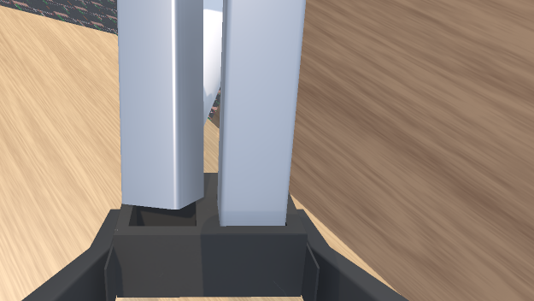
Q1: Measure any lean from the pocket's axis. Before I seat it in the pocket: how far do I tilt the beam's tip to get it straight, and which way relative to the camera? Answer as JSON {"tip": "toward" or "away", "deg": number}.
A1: {"tip": "away", "deg": 15}
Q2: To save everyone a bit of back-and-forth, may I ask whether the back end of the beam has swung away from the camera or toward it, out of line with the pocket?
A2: Away
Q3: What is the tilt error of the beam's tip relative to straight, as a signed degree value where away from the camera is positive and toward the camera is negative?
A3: -15°
